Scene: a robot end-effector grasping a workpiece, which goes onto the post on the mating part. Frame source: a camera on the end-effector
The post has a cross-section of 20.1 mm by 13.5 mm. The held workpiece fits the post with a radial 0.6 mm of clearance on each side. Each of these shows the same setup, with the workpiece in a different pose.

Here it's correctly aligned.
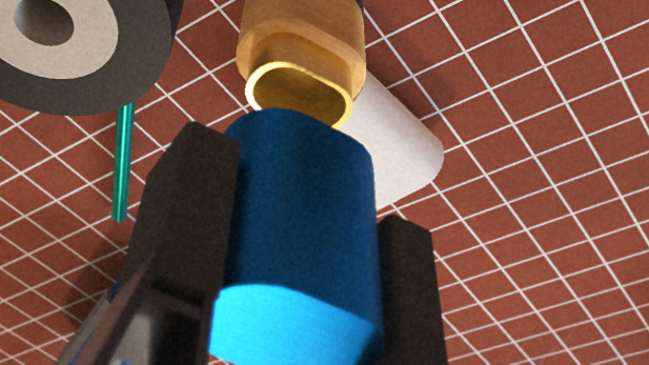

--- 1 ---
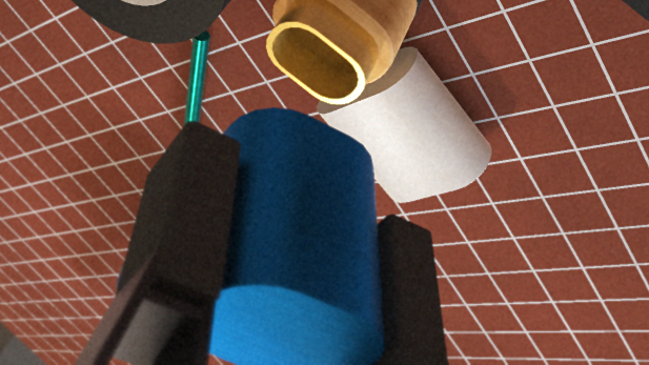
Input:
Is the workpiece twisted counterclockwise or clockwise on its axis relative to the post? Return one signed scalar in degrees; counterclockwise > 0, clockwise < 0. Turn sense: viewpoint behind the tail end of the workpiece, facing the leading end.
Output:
0
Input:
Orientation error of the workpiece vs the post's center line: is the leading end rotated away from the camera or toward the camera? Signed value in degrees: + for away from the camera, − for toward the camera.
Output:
8
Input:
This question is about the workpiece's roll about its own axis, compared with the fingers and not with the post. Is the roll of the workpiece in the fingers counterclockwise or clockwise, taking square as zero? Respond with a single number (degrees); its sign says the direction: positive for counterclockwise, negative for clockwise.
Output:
0
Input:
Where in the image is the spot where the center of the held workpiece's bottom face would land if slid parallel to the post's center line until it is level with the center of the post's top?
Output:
(338, 81)
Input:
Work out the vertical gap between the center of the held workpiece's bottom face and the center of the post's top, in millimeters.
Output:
21

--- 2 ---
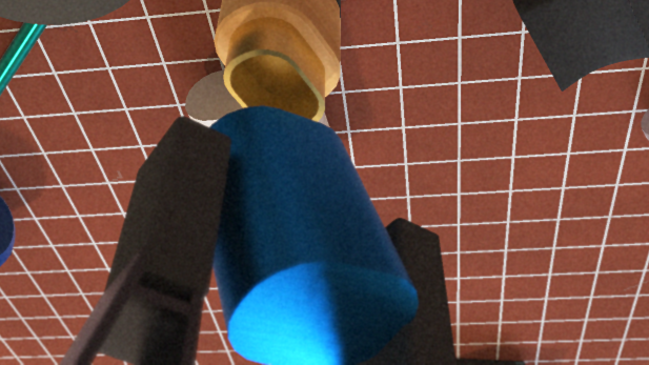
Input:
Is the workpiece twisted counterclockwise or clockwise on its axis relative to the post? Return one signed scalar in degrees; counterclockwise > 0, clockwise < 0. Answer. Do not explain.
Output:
26
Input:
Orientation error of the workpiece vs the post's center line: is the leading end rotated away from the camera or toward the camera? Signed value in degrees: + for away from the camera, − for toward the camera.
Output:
8
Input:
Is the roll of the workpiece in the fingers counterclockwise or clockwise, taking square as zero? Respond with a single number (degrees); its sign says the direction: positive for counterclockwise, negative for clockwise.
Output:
2
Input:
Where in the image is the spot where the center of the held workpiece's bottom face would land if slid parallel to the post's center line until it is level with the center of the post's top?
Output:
(273, 113)
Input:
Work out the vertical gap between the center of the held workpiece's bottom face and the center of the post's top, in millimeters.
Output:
11

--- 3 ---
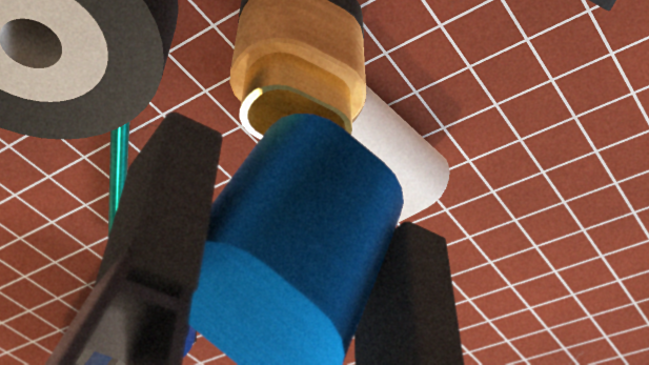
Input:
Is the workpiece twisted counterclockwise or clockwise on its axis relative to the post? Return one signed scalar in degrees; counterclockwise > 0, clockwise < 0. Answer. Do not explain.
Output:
-1
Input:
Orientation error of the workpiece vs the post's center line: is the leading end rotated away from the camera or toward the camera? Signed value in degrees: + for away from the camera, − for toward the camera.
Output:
10
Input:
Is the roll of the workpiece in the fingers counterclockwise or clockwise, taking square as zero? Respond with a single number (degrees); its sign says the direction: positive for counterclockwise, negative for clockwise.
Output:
0
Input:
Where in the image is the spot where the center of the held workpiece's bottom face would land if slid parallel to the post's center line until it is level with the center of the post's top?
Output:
(329, 140)
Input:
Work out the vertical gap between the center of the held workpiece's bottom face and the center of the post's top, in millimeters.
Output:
9

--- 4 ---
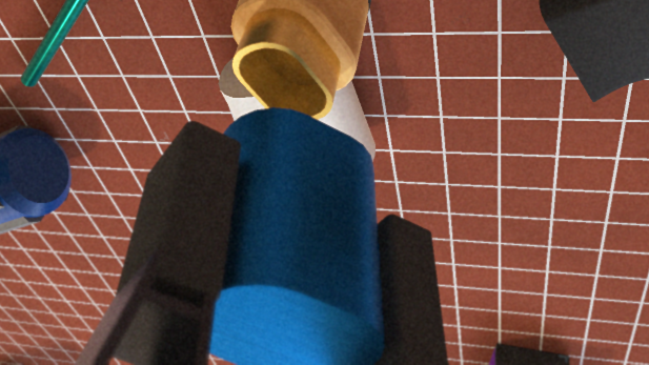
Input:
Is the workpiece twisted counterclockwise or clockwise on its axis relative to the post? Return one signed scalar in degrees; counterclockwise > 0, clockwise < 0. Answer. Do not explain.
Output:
24
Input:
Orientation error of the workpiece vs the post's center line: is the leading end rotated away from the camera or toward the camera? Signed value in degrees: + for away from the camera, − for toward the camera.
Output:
8
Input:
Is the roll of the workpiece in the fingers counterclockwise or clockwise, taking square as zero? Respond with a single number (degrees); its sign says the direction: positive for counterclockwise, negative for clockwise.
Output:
0
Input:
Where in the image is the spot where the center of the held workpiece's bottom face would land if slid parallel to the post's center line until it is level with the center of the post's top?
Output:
(309, 106)
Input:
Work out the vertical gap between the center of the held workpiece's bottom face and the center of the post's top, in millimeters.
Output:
12

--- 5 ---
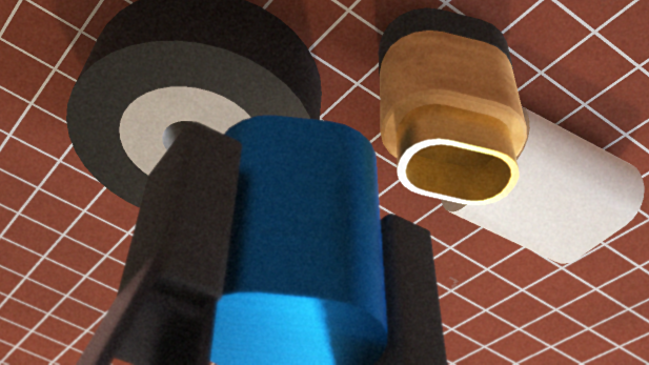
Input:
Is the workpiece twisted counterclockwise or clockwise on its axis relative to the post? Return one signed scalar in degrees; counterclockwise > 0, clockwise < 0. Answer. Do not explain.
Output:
7
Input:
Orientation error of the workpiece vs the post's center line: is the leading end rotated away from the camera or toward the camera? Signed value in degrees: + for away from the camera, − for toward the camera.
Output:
-1
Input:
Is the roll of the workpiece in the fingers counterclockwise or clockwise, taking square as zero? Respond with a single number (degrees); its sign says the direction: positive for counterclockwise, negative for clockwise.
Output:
27
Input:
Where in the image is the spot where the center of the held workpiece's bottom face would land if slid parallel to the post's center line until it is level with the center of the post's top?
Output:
(297, 150)
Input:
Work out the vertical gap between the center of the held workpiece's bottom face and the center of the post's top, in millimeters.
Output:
2

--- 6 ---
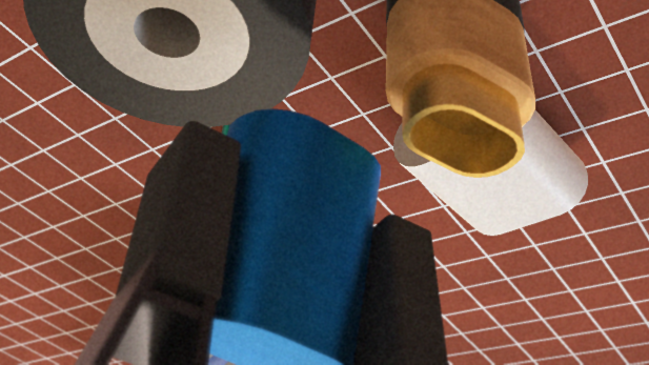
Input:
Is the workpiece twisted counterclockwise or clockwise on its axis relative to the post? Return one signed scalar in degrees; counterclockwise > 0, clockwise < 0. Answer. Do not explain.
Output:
-8
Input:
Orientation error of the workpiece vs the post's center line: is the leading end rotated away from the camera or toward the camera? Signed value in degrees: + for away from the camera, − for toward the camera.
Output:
-8
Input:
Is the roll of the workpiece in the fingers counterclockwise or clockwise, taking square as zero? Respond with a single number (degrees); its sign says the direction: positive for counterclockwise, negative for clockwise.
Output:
-8
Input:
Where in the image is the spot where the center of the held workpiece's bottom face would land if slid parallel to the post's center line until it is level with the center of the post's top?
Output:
(305, 143)
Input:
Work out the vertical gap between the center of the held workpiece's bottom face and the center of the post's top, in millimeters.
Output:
2

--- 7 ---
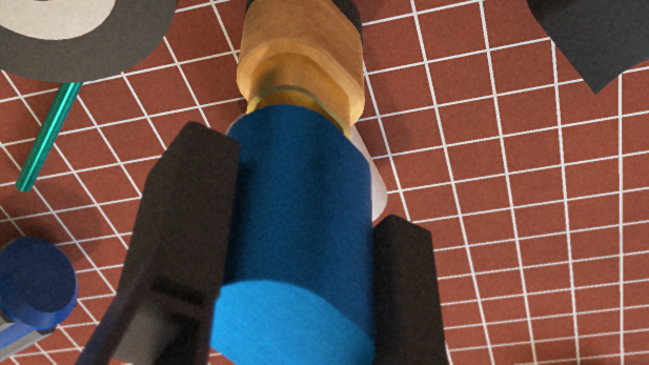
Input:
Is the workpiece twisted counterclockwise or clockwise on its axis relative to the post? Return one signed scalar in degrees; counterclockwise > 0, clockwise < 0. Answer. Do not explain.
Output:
-2
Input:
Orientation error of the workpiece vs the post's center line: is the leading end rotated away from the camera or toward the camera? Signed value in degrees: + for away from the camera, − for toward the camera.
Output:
0
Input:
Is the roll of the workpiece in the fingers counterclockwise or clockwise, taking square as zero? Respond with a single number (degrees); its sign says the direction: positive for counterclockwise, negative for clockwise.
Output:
-20
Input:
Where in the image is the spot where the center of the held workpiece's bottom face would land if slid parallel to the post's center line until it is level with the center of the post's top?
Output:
(300, 127)
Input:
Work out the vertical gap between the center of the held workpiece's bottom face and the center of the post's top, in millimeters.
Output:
8
